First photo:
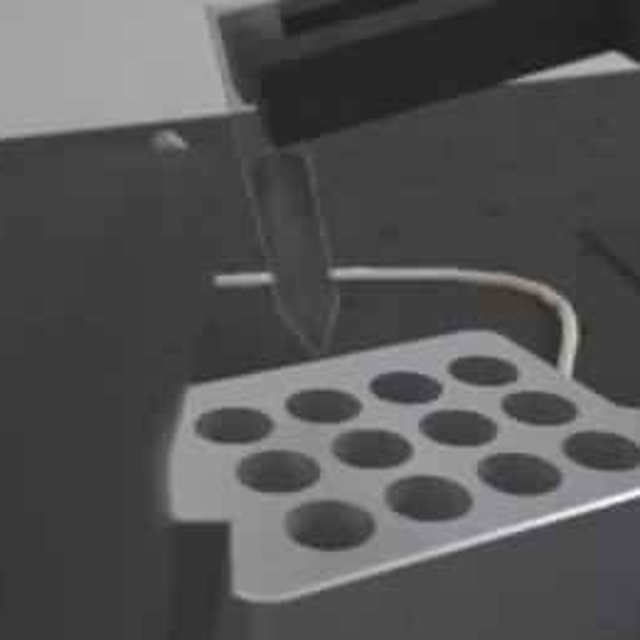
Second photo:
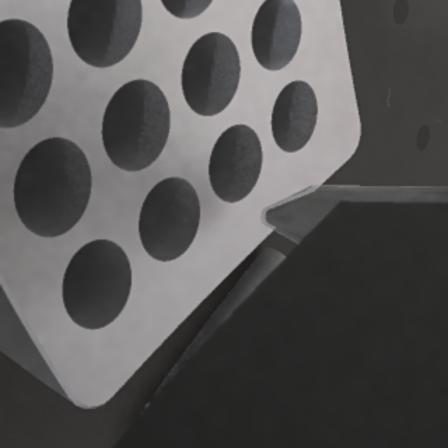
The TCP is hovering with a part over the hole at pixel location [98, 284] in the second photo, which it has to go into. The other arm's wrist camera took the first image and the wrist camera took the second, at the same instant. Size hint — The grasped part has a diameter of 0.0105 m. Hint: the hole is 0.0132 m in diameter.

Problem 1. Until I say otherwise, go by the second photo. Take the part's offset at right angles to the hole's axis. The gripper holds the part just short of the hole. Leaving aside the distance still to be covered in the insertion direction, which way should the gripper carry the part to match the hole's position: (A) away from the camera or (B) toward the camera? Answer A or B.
B
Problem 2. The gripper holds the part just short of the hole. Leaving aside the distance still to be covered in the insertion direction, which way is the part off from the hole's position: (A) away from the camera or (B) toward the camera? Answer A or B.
A
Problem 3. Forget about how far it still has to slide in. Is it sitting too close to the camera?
No
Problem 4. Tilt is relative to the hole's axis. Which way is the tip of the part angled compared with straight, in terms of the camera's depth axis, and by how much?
Toward the camera, 8°
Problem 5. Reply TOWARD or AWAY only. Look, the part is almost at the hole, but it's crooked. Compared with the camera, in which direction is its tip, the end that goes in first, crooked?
TOWARD
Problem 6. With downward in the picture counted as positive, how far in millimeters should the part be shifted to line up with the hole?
+18.9 mm
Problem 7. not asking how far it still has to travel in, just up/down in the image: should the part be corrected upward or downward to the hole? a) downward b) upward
a
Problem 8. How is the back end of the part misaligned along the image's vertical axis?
Tilted up
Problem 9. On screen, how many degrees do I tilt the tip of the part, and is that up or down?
13°, up
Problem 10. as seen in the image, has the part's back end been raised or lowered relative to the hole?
it's been raised.
